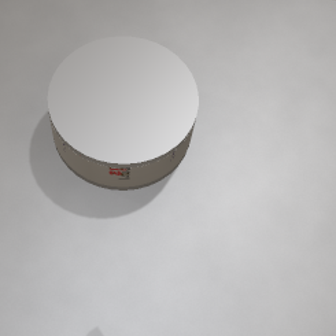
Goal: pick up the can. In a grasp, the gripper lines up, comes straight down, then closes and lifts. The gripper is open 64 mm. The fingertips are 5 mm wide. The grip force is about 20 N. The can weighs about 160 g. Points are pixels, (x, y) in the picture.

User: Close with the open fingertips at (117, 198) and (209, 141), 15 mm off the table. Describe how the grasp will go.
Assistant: It slips out as the fingers close.
